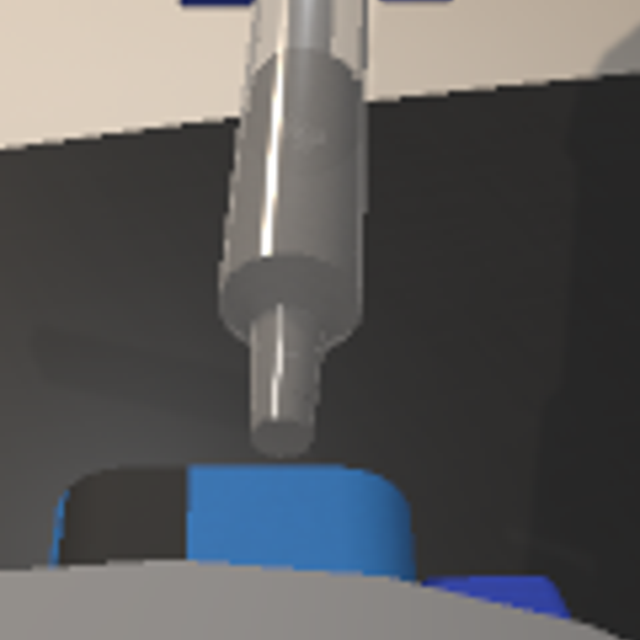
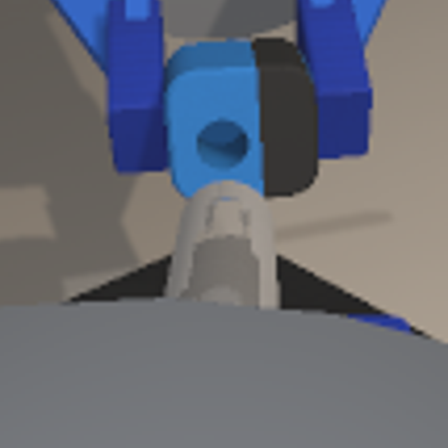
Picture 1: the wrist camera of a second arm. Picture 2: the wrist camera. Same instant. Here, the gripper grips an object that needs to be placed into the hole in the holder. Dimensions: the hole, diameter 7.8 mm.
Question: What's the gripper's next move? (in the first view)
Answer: Tilt the object's back end 4 degrees left and 7 degrees away from the camera, pivoting on its tip. Move the object 1.6 mm towards the camera. Then guide it straight in.
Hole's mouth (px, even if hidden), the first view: (282, 585)
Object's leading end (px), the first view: (280, 437)
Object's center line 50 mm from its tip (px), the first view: (307, 49)
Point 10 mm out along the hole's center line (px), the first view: (281, 479)
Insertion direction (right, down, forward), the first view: [0.00, 0.64, -0.77]
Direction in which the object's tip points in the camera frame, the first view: [-0.06, 0.73, -0.69]
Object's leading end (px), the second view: (228, 196)
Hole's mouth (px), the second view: (222, 144)
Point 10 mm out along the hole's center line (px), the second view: (225, 169)
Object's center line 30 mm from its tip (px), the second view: (223, 268)
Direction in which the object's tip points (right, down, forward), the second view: [0.00, -0.22, 0.98]
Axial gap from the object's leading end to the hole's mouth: 16.2 mm
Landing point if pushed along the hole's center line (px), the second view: (223, 155)
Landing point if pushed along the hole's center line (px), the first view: (281, 601)

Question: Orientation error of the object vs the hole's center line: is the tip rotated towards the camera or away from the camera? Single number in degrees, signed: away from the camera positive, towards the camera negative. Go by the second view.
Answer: 7

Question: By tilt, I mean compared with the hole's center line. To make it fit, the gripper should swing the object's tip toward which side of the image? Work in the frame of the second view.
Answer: Left

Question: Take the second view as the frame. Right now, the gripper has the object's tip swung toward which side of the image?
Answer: Right
